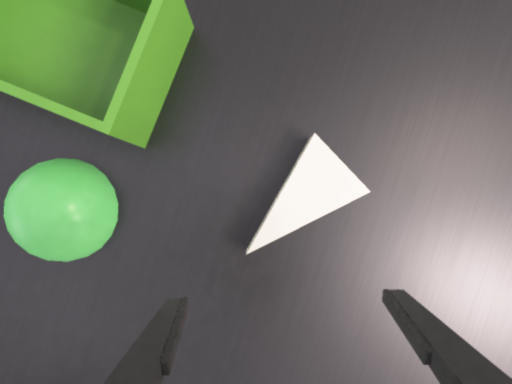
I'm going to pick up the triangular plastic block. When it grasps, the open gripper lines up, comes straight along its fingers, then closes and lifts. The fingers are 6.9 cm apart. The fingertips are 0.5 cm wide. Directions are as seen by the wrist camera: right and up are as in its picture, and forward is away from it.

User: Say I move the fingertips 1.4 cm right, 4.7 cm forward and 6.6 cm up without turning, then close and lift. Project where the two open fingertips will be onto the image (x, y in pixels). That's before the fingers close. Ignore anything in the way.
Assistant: (236, 138) and (375, 133)

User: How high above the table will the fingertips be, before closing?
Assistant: 1.3 cm

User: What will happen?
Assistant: It slips out as the fingers close.

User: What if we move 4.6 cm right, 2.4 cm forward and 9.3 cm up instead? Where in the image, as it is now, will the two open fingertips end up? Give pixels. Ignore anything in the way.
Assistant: (307, 66) and (468, 60)

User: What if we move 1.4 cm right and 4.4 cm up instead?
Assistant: (228, 179) and (422, 172)

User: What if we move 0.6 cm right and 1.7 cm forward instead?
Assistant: (212, 288) and (381, 282)

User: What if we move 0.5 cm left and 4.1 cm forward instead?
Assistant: (195, 274) and (340, 268)

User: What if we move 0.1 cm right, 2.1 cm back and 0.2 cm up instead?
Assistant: (179, 318) and (412, 308)

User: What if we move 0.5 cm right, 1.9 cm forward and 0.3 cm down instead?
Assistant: (210, 294) and (377, 287)

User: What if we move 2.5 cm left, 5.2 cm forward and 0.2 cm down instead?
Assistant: (159, 273) and (295, 268)
